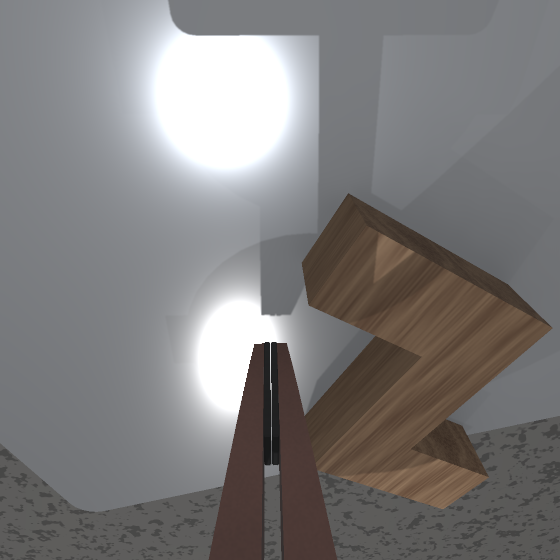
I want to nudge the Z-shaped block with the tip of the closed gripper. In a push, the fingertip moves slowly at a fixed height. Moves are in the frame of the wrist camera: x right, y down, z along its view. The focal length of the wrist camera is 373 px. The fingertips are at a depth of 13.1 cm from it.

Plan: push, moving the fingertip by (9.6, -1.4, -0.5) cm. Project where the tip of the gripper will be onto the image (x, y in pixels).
(556, 319)

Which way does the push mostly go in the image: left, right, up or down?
right

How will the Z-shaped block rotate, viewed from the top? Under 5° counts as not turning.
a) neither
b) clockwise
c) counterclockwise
b

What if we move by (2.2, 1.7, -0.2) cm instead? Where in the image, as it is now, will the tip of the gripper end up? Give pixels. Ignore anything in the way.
(333, 408)

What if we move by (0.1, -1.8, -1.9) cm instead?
(271, 311)
